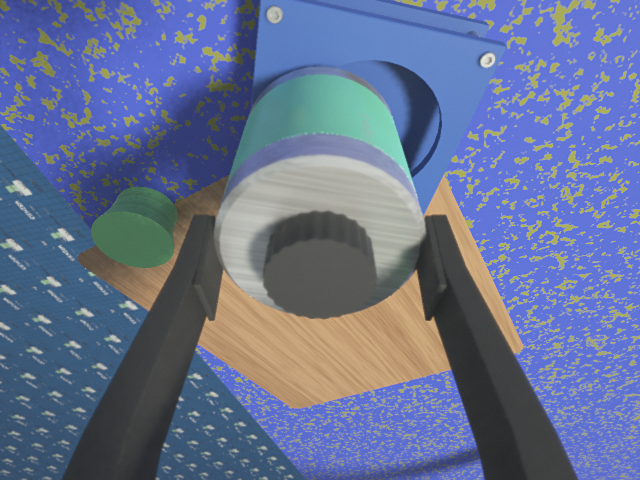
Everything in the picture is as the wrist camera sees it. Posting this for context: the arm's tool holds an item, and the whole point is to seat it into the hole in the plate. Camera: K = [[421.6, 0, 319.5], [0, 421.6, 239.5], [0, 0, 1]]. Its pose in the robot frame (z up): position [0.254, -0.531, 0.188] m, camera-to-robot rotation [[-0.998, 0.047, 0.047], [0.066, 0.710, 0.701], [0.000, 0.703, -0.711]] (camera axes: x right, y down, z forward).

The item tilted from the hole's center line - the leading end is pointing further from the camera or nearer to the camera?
further

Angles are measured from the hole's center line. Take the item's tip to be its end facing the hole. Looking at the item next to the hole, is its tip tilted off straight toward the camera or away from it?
Its tip is tilted off away from the camera.

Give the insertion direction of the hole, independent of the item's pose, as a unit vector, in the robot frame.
[0.00, 0.00, -1.00]

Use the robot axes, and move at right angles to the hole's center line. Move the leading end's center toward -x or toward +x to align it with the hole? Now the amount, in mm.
-x, 19.2 mm

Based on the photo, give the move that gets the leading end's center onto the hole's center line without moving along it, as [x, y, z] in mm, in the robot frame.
[-19.2, 1.3, 0.0]

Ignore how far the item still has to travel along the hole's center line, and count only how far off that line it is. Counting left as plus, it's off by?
19.1 mm

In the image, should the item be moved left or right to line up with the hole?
Right
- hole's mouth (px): [365, 136]
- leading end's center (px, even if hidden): [320, 140]
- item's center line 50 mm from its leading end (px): [320, 210]
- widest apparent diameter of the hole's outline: 154 px
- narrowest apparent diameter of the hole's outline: 133 px
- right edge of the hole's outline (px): [441, 129]
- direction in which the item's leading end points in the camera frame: [0.00, -0.64, 0.76]
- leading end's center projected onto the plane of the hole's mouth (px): [320, 136]
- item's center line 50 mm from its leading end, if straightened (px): [320, 219]
